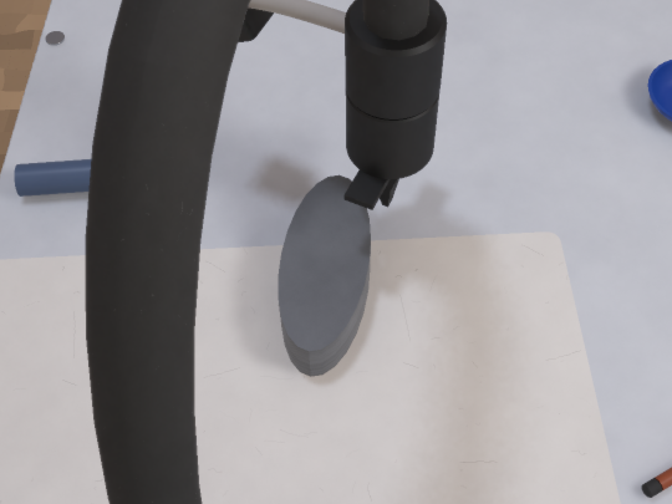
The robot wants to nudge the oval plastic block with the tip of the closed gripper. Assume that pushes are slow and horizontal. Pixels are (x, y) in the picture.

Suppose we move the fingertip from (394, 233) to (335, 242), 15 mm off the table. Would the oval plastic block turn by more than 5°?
Yes.
